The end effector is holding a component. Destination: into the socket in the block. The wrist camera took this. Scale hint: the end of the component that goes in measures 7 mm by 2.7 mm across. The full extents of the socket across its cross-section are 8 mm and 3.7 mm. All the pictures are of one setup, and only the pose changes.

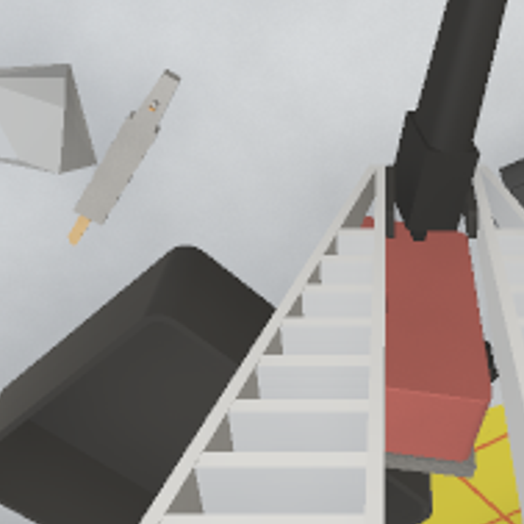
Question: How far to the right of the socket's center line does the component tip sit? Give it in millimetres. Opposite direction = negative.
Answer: 4

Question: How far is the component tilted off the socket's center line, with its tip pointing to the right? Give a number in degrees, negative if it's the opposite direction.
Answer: 0

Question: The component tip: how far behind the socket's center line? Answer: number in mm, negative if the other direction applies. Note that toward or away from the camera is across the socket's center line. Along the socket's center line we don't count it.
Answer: 1

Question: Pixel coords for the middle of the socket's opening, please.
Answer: (381, 300)

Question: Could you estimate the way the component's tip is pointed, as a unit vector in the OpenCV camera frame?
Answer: [-0.19, 0.85, 0.49]

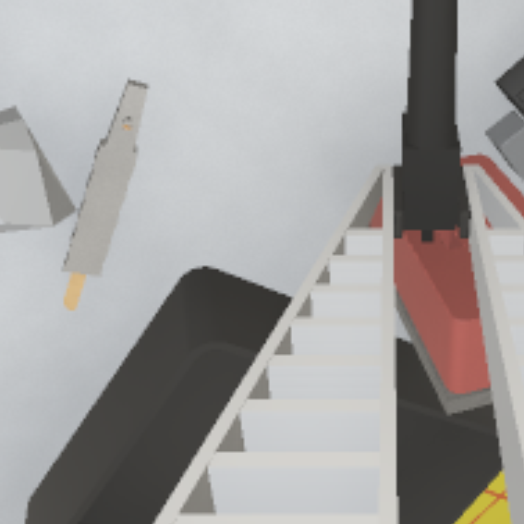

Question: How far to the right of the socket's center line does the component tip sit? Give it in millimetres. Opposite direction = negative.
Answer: -5

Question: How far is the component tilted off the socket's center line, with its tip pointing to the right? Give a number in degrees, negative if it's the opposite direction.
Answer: 0

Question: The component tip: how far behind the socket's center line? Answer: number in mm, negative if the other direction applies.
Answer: -1

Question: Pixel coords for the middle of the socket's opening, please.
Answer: (449, 237)

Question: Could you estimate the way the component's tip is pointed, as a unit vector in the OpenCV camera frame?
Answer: [0.00, 0.87, 0.49]
